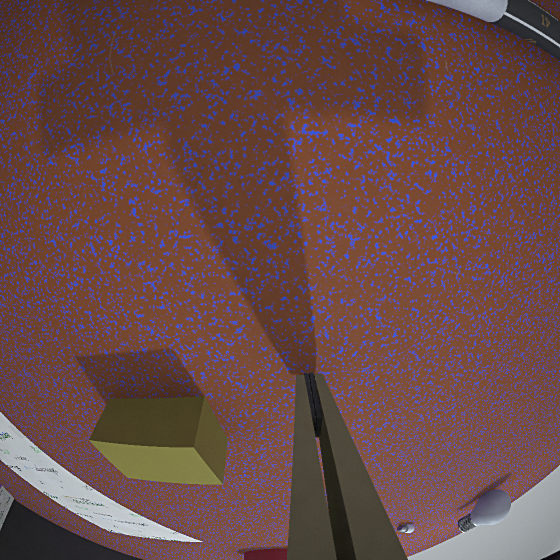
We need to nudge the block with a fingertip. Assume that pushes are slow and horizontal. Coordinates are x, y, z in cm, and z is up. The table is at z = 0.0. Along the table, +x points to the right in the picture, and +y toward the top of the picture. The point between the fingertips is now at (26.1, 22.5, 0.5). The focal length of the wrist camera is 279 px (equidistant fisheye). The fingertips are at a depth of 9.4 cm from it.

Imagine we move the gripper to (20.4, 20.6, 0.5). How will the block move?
It slides, and turns counterclockwise by about 15° (seen from above).

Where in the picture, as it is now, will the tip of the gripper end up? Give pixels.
(165, 410)

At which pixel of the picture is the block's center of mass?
(161, 442)

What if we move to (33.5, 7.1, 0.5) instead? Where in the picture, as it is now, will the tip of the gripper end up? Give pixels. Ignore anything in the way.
(386, 501)

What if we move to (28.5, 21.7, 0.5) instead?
(368, 390)

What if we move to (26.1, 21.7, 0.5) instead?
(306, 397)

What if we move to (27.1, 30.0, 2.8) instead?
(400, 150)

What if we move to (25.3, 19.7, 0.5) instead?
(284, 427)
